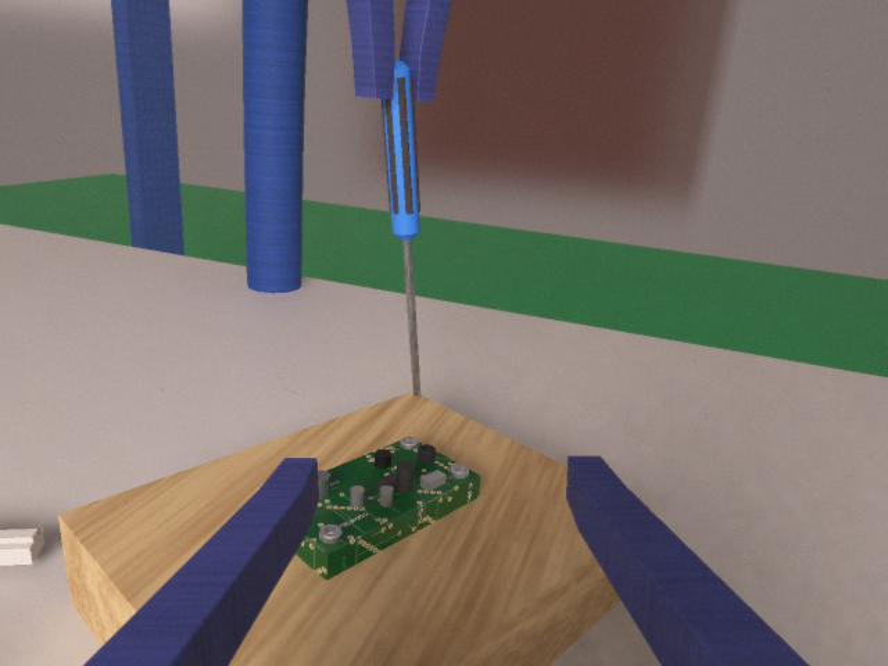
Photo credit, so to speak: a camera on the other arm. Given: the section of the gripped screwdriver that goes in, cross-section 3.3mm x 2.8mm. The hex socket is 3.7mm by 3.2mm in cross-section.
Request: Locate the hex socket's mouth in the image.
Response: (427, 448)

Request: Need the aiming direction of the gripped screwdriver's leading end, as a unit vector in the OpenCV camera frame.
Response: [0.04, 0.93, 0.37]

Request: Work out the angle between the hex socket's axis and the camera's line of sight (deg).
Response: 61 degrees

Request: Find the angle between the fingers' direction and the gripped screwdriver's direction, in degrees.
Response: 7 degrees

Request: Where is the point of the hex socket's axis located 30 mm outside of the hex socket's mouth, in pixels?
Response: (432, 369)

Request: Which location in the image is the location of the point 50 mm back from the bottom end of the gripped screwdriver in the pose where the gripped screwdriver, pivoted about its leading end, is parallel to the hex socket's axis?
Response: (424, 275)

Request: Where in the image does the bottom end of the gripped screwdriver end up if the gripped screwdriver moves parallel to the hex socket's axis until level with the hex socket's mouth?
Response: (416, 399)

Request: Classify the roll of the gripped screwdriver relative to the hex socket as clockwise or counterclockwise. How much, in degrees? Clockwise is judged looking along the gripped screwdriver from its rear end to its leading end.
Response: Unclear from this view: probably between 57 degrees clockwise and 14 degrees counterclockwise. I'd look again from closer, or from another side.

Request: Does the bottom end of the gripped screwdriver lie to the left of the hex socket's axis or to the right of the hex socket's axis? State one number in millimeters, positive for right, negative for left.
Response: -5

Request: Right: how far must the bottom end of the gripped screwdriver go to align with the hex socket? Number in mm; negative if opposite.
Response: +5

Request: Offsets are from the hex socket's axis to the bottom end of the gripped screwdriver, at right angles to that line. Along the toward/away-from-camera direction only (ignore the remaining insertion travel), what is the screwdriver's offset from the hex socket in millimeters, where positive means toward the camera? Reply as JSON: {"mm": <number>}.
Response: {"mm": -40}

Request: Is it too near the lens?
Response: No

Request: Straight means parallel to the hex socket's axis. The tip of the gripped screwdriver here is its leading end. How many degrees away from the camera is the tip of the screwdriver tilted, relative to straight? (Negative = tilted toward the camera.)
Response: 2°

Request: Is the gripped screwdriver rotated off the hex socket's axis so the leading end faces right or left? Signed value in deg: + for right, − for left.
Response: +7

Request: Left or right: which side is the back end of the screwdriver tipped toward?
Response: Left
